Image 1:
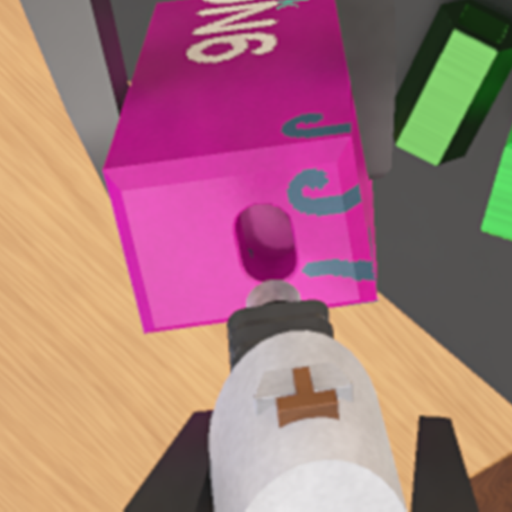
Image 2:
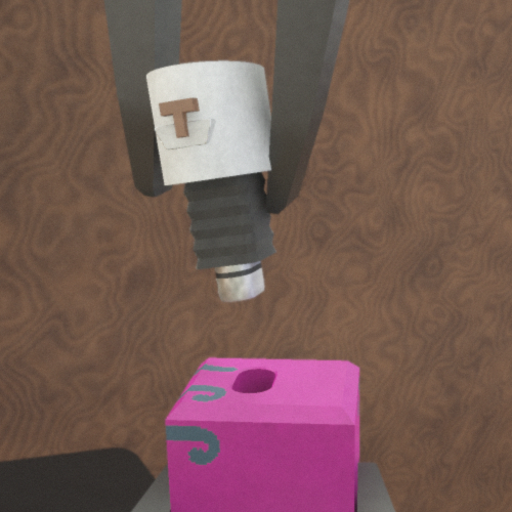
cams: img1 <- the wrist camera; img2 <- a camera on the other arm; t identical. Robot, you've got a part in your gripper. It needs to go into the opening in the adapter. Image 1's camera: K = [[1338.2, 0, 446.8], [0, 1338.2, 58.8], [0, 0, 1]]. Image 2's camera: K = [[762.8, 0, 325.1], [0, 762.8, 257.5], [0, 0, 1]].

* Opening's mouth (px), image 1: (266, 245)
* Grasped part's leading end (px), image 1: (273, 316)
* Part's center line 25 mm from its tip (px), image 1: (303, 480)
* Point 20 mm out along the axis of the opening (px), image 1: (257, 343)
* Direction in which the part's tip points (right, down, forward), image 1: [-0.23, -0.47, 0.85]
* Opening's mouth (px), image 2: (254, 379)
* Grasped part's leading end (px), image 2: (243, 295)
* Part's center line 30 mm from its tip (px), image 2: (214, 116)
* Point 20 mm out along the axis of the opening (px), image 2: (250, 267)
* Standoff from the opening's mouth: 15.0 mm
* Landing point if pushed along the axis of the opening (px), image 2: (245, 378)
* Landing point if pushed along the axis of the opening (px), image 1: (278, 245)
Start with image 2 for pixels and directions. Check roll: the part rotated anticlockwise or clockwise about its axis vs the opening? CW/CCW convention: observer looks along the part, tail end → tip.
Clockwise
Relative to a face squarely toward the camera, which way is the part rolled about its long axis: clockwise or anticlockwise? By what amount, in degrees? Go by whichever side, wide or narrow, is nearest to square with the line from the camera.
Clockwise, 19 deg
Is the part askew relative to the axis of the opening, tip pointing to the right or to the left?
Right
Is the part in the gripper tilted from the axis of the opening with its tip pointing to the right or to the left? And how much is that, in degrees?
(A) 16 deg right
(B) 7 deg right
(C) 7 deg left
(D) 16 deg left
B
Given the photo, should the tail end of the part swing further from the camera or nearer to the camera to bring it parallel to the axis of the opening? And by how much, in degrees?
Nearer, 7 deg
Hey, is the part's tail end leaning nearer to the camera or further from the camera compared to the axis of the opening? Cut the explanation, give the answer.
Further
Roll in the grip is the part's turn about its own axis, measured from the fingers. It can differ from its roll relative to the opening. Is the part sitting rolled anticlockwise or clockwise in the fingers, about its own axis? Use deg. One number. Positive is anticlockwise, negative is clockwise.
-1
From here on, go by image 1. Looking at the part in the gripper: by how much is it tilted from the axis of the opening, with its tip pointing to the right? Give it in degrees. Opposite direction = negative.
-9
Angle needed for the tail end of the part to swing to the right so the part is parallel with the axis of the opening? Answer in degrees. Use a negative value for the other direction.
-9
